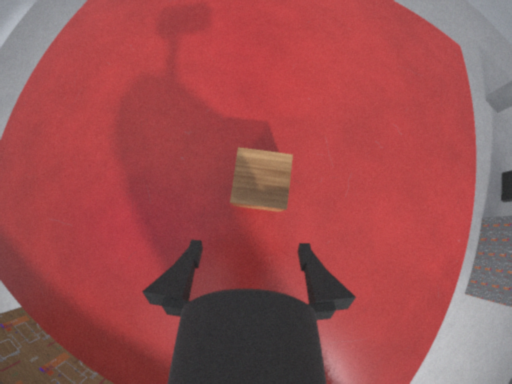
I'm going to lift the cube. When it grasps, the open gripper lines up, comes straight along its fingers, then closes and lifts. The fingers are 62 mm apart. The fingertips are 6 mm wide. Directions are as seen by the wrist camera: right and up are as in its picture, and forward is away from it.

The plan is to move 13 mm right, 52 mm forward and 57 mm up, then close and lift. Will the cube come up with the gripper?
Yes

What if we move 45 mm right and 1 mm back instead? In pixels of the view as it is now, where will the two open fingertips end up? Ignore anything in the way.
[271, 245] and [360, 244]

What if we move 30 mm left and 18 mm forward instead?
[170, 237] and [252, 241]

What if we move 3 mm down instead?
[202, 249] and [297, 251]

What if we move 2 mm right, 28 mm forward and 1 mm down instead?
[213, 237] and [293, 239]
